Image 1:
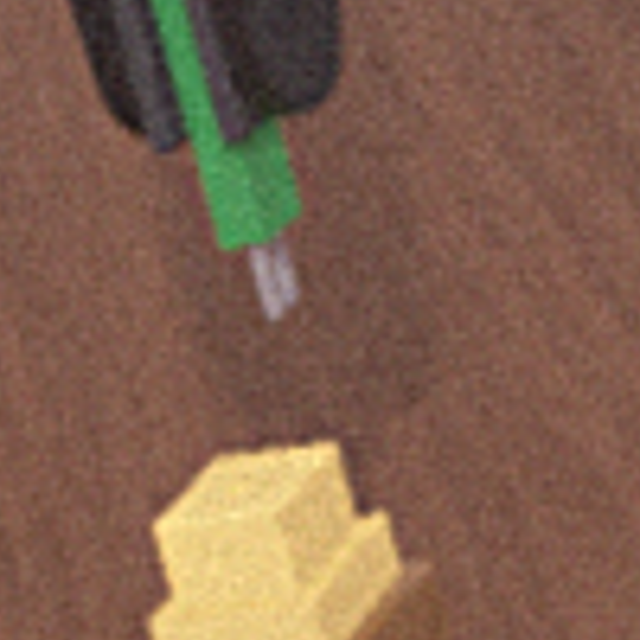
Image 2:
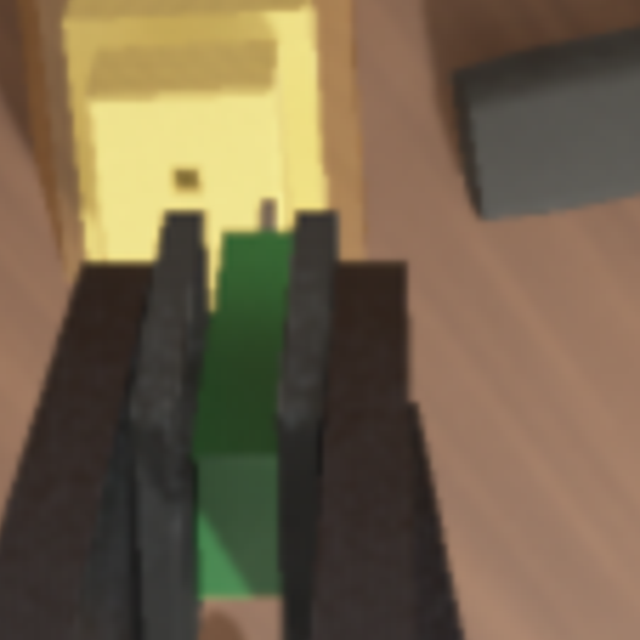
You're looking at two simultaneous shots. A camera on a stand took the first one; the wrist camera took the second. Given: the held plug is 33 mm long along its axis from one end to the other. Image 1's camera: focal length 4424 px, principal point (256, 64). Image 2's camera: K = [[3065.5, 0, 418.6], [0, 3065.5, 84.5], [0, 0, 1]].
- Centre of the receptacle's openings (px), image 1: (245, 482)
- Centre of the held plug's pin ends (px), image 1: (283, 309)
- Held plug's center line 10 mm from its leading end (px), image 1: (254, 203)
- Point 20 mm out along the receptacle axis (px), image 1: (186, 273)
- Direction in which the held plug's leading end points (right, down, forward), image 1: [0.26, 0.94, 0.22]
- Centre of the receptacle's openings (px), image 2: (188, 205)
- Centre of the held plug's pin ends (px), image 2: (269, 234)
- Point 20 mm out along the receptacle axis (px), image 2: (164, 352)
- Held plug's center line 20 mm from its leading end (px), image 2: (252, 399)
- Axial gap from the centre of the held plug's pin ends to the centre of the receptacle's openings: 14.1 mm
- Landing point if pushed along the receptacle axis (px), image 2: (279, 137)
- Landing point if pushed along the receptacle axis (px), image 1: (324, 455)
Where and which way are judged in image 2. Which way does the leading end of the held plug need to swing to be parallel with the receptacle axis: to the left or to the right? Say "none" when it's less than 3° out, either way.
none
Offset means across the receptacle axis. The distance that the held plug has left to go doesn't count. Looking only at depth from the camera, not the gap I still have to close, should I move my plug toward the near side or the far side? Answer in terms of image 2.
Toward the far side.
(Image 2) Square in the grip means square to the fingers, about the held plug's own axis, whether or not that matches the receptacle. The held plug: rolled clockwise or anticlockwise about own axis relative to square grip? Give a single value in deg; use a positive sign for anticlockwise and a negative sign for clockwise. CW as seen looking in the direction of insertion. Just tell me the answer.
0
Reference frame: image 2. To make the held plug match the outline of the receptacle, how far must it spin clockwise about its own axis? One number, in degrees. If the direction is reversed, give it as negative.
-3
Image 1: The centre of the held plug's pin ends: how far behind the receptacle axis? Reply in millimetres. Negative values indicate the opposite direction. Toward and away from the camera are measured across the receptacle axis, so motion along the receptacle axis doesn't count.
1.3
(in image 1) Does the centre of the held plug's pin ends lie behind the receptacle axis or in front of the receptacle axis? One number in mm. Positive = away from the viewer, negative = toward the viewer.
1.3
